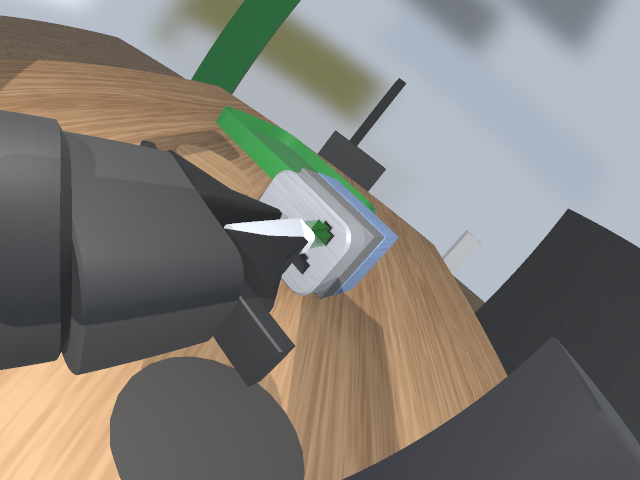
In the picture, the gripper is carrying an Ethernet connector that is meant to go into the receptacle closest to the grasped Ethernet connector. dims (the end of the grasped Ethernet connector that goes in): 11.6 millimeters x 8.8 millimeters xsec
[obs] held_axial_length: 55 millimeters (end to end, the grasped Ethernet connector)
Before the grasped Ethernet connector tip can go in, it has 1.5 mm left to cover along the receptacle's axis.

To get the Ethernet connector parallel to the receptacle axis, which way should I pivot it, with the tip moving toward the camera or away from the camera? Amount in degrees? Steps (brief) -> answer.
If it were straight, the Ethernet connector would be seen about 30° from end-on
It's seen about 36° from end-on
Its rear end leans 36 - 30 = 6° away from the camera, so its tip points toward the camera
Final answer: Away, 6°

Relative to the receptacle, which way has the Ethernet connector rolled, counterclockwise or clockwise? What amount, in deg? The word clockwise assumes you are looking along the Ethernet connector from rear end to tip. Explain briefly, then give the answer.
Across its tip, its midline runs from (313, 224) to (328, 240)
Matched to the receptacle, that would run from (313, 224) to (328, 240)
So it's rolled about 0°
Final answer: 0°

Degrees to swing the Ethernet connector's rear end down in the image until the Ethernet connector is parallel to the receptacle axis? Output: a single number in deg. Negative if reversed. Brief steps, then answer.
Tip at (320, 232)
10 mm back along its center line: (308, 234)
If it were straight, that would be at (309, 232)
The difference has a component of 2.4 px down in the image
At about 2.15 px/mm, that's 2.4 / 2.15 = 1.1 mm
Its rear end leans asin(1.1 / 10) = 6° that way, so its tip points up in the image
Final answer: -6

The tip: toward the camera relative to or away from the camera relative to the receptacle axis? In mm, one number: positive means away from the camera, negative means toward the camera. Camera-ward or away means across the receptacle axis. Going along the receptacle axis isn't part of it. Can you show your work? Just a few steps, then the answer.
Tip at (320, 232), receptacle at (322, 232)
Gap along the axis ≈ 1.5 mm
Pushed straight in, it lands at (322, 232)
Its miss has a component of 0.3 px away from the camera
Scale that way ≈ 1.74 px/mm
Offset = 0.3 / 1.74 = 0.2 mm
Final answer: 0.2

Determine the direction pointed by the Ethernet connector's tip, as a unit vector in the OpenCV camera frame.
[0.58, -0.11, 0.80]

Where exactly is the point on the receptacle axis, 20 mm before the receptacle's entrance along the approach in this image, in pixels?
(299, 231)

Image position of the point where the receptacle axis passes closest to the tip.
(320, 232)

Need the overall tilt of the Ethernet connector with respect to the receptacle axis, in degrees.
8°
